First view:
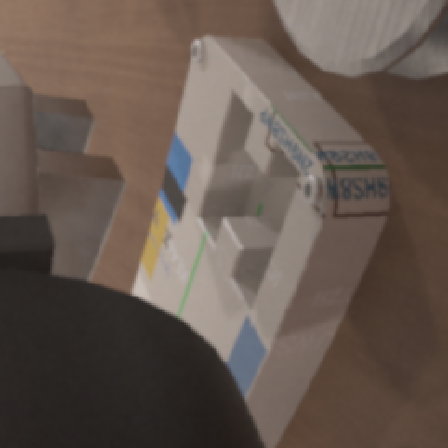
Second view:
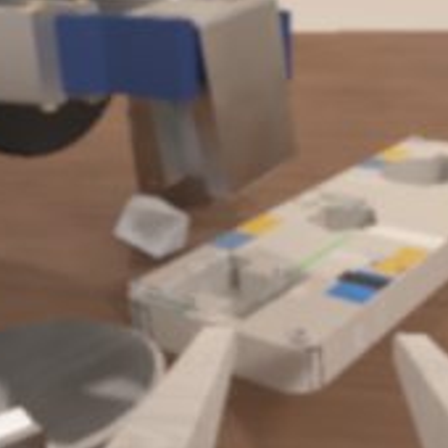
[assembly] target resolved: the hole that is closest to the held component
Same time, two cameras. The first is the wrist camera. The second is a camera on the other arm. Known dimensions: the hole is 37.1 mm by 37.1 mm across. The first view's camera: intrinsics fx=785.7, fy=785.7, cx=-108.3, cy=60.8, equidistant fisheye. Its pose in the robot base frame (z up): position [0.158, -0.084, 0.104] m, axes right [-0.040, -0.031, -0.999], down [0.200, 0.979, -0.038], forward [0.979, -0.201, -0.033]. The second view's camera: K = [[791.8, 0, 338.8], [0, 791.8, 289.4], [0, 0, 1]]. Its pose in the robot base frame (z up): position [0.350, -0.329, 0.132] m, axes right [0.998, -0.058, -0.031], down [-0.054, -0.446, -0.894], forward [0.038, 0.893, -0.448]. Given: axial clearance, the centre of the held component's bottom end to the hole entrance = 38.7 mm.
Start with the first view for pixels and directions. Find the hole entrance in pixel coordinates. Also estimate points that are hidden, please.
(242, 198)
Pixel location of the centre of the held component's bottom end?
(86, 203)
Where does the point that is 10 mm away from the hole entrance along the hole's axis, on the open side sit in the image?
(204, 199)
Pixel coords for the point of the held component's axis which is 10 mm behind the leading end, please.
(43, 199)
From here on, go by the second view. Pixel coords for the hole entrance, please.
(235, 282)
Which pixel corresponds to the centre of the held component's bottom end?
(223, 171)
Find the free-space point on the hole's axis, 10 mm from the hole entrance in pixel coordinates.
(232, 255)
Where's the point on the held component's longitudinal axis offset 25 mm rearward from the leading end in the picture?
(209, 93)
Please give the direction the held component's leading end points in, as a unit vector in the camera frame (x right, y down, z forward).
[0.09, 0.85, 0.52]
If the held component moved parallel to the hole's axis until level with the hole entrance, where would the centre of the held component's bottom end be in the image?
(235, 282)
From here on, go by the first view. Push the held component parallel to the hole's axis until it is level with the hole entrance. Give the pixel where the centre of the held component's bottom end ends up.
(242, 201)
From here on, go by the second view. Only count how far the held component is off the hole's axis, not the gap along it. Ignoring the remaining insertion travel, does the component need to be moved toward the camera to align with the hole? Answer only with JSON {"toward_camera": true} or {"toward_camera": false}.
{"toward_camera": true}
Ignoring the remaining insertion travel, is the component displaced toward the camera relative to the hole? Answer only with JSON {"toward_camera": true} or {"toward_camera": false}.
{"toward_camera": false}
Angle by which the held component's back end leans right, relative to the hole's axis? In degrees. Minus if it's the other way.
-4
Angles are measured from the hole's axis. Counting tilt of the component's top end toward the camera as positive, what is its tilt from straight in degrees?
4°
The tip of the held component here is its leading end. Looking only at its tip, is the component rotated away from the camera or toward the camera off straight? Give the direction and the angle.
Away from the camera, 4°
